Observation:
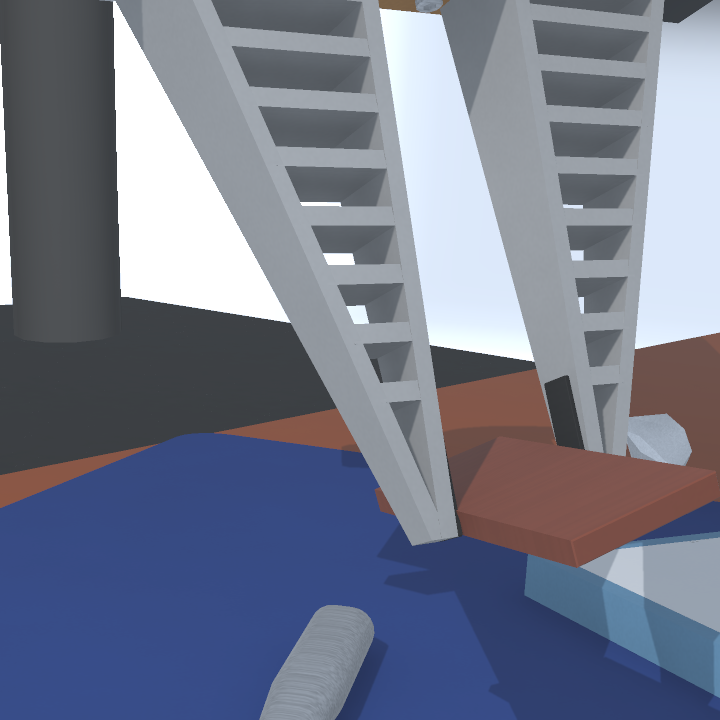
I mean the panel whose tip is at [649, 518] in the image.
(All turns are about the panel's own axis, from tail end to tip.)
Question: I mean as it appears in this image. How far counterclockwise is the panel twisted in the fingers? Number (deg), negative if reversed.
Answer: 15

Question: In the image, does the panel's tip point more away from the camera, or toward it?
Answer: toward

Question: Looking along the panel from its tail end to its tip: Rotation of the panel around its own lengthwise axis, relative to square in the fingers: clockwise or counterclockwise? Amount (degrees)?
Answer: clockwise, 15°

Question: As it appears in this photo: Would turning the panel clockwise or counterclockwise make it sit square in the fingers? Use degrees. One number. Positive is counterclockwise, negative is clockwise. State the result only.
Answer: -15

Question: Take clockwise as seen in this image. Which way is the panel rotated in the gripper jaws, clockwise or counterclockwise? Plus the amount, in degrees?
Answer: counterclockwise, 15°
